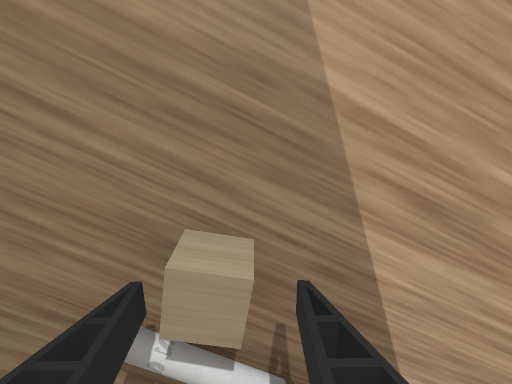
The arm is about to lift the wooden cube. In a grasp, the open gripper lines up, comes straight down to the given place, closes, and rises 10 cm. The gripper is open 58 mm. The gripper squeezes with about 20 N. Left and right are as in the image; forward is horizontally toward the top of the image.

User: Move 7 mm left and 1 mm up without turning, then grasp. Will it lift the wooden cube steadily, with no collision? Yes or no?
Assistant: Yes

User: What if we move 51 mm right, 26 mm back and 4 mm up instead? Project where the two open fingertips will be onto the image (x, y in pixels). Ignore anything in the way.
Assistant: [277, 360] and [423, 358]

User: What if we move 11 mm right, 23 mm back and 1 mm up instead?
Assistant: [176, 347] and [320, 346]

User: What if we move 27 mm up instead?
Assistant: [111, 358] and [309, 355]

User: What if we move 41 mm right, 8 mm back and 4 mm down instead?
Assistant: [253, 306] and [396, 305]
